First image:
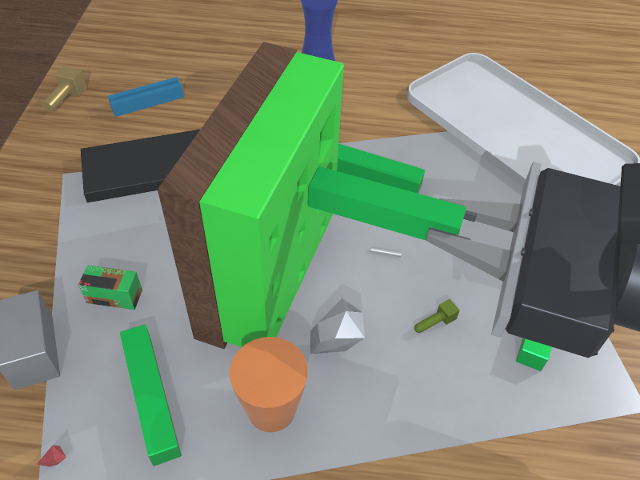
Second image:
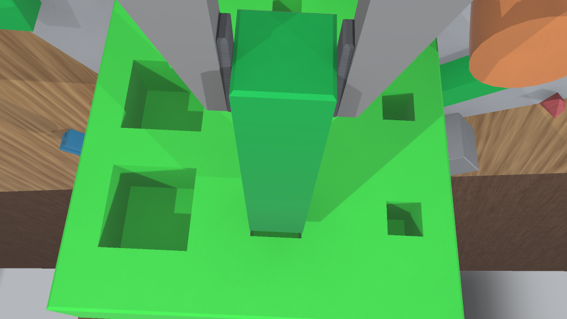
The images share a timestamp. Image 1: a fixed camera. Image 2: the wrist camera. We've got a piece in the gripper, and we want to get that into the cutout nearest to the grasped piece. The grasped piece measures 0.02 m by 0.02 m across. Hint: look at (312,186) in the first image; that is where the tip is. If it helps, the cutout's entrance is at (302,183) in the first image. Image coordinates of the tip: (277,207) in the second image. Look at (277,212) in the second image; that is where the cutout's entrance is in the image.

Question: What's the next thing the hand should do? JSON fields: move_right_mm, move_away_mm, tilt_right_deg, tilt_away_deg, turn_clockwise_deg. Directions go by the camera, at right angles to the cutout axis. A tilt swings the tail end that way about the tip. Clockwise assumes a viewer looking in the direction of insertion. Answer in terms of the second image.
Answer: {"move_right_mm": 0.0, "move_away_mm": 0.0, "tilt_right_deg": 0, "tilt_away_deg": 0, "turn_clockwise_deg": 0}
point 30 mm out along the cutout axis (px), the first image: (344,195)
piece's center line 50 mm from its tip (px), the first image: (383,206)
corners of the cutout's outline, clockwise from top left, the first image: (307,162), (307,183), (297,203), (297,183)
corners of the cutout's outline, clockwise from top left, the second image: (253,187), (302,189), (301,238), (250,236)
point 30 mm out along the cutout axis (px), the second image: (278,187)
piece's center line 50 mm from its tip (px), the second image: (279,156)
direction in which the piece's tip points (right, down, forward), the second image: [-0.03, 0.38, 0.92]
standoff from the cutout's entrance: 7.3 mm
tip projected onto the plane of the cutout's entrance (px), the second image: (277,212)
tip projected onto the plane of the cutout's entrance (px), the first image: (302,183)
